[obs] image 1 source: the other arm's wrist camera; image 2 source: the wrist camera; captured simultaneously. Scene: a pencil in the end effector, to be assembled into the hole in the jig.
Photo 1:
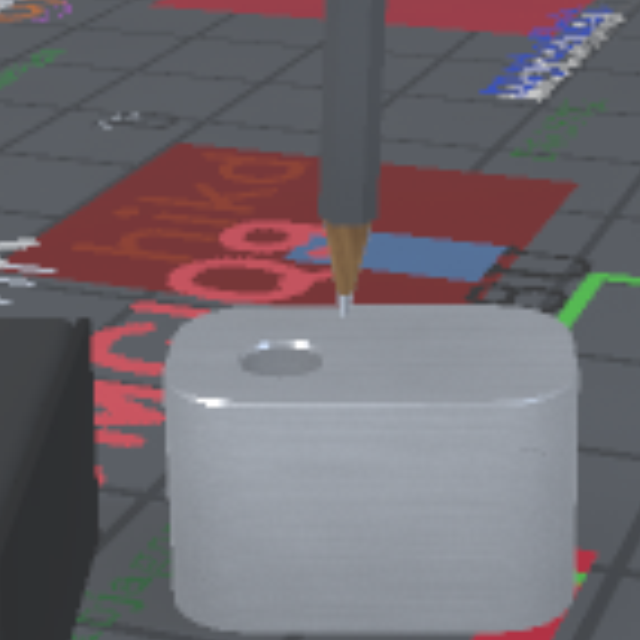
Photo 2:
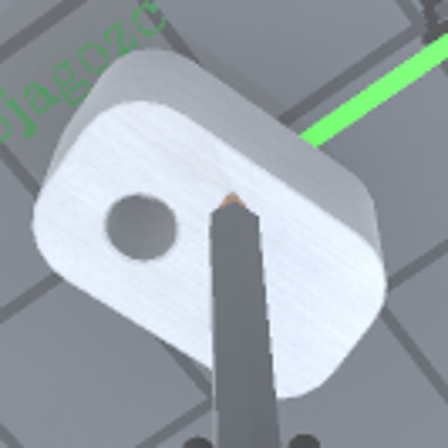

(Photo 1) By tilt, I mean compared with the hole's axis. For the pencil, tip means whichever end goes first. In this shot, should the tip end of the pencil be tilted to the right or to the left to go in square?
It should be tilted to the right.
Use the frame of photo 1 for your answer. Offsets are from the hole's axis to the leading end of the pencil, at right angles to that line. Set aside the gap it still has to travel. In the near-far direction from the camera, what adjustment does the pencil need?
Move it nearer the camera.
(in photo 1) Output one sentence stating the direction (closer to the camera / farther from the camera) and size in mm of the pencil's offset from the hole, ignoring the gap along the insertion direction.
The pencil is 13.8 mm farther from the camera.
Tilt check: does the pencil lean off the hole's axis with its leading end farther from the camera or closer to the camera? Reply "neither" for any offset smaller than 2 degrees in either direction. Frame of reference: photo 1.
neither
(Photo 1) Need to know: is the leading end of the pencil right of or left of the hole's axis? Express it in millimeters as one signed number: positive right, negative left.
9.1
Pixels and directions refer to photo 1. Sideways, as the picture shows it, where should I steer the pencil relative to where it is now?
Further left
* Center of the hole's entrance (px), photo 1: [282, 358]
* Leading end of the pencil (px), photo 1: [344, 316]
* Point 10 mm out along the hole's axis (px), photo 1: [280, 292]
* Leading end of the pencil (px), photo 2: [231, 192]
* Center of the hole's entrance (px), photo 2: [141, 229]
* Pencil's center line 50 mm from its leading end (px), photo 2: [239, 316]
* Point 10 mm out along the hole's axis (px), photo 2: [137, 250]
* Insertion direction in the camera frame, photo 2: [-0.15, -0.47, 0.87]
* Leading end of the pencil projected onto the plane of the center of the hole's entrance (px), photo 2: [231, 191]
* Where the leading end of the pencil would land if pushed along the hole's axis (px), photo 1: [344, 320]
